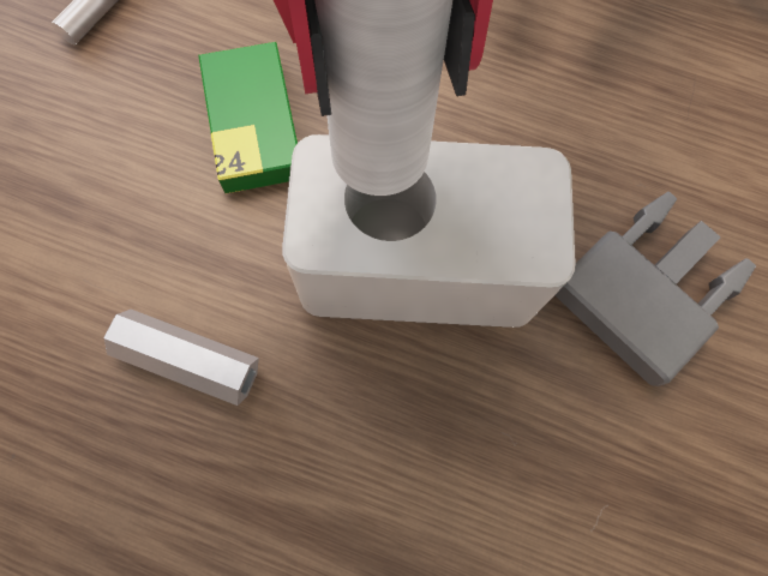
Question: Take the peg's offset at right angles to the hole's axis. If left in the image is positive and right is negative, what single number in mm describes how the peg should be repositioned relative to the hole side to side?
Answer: -3 mm
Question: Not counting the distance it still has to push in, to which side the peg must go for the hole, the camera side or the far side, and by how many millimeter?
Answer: To the camera side, 5 mm.
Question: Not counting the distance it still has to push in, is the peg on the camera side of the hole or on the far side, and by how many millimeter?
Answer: On the far side, 5 mm.
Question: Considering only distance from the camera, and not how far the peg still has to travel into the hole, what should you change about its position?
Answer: Move it closer to the camera
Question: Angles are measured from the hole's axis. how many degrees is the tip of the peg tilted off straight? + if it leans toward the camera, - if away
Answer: +4°
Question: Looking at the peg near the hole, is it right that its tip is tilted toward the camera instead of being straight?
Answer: Yes
